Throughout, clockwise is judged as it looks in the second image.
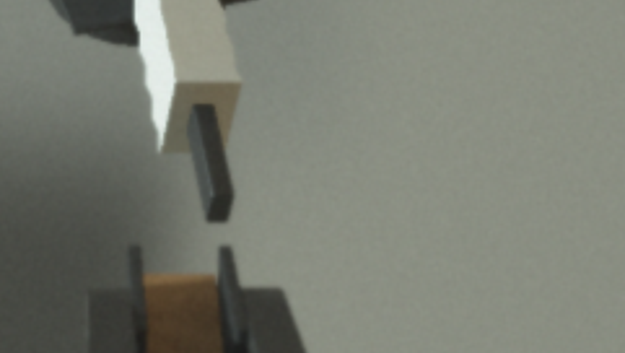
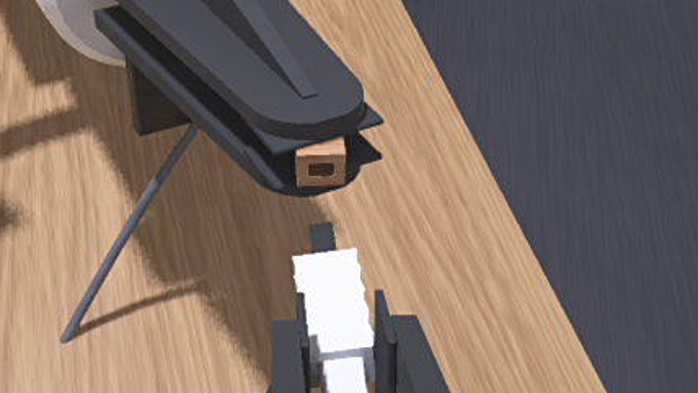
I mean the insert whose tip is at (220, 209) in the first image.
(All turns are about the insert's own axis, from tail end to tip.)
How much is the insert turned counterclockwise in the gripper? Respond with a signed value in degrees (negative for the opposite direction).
+6
